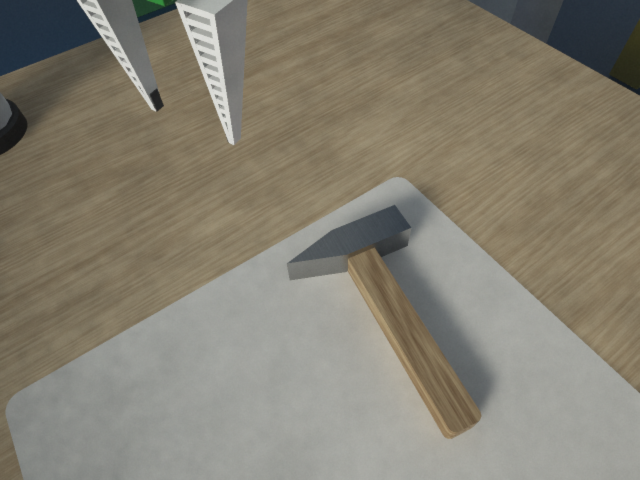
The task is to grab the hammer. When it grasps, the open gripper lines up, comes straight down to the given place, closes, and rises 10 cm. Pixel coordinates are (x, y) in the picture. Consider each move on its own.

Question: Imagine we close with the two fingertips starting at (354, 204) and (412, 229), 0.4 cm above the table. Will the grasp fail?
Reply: Yes.

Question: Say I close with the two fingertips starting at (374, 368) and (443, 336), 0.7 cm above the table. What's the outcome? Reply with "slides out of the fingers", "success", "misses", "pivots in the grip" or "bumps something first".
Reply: pivots in the grip

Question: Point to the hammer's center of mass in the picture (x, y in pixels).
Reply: (361, 250)
